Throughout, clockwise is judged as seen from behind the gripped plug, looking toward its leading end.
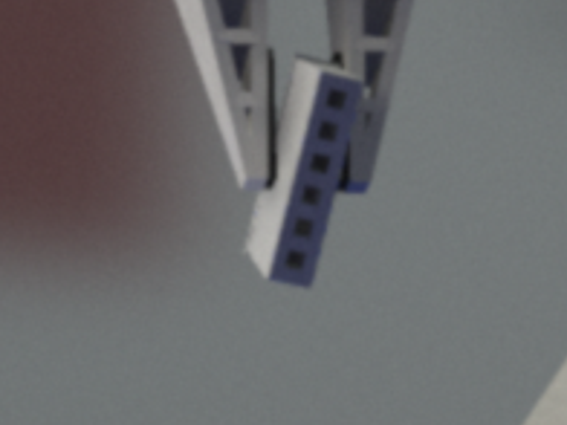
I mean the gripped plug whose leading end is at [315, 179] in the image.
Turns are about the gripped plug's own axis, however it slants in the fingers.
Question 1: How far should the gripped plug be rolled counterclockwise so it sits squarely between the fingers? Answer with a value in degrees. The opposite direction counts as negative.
-10
